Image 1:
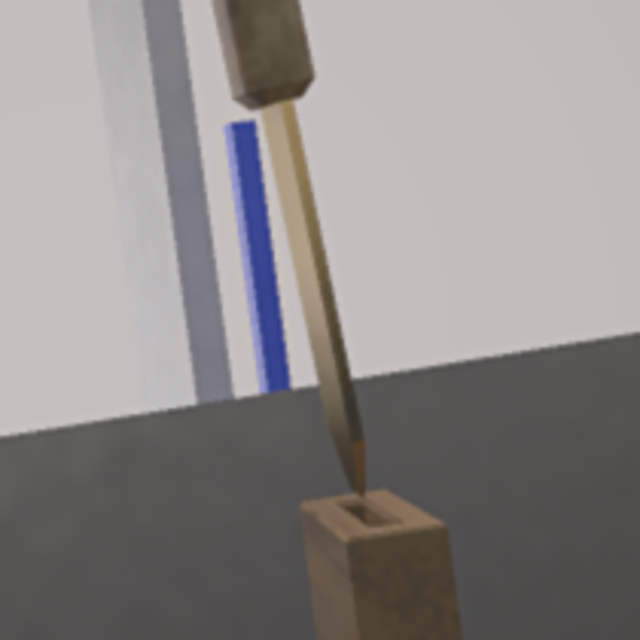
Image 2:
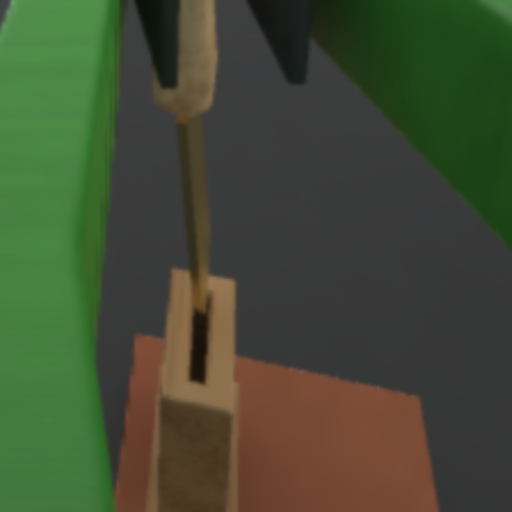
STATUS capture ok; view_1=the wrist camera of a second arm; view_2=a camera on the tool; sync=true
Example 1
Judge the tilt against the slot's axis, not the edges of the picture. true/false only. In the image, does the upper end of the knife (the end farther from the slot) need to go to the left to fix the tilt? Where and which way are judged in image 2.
false

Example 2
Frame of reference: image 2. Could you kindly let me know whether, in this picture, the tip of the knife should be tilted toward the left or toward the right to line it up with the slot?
The tip should be tilted toward the left.

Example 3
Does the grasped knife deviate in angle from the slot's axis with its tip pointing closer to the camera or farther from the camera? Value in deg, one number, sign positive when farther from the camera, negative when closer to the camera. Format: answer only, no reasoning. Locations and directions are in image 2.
+3

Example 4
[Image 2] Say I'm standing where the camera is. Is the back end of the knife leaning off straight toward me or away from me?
Toward

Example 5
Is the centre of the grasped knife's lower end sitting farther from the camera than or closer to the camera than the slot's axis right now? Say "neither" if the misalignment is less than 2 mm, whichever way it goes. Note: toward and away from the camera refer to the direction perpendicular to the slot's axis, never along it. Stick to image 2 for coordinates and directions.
farther

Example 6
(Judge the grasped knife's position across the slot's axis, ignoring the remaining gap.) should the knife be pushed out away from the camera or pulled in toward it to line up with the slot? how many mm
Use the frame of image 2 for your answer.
pulled in toward the camera, 7 mm

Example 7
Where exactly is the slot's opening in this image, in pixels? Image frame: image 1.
(367, 511)

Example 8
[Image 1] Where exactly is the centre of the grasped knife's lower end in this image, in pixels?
(357, 491)

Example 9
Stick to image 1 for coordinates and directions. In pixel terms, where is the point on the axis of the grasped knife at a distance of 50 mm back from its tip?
(276, 105)

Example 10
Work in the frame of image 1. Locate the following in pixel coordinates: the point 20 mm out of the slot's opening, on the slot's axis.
(346, 351)

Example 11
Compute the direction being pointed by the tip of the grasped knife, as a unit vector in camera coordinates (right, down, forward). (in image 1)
[0.22, 0.97, 0.10]

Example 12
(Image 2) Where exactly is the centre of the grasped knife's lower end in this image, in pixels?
(204, 298)

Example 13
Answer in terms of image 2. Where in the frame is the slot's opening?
(199, 333)

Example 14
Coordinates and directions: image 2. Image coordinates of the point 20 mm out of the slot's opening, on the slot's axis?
(203, 251)

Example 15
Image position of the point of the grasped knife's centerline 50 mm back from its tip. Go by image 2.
(187, 87)

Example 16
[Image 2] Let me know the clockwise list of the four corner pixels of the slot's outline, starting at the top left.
(194, 290), (210, 293), (206, 382), (188, 378)

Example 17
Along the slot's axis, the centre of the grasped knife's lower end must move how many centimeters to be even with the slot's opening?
0.2 cm

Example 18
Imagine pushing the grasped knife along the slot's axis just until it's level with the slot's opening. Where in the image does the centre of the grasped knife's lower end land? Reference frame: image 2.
(204, 304)

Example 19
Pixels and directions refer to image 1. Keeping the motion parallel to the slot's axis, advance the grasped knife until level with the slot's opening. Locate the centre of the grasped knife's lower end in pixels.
(359, 503)
